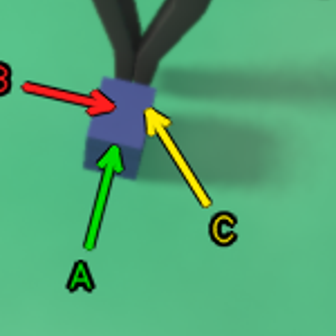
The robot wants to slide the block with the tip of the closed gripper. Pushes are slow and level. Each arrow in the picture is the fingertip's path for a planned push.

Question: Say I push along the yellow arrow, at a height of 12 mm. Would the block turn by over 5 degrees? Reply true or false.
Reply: true
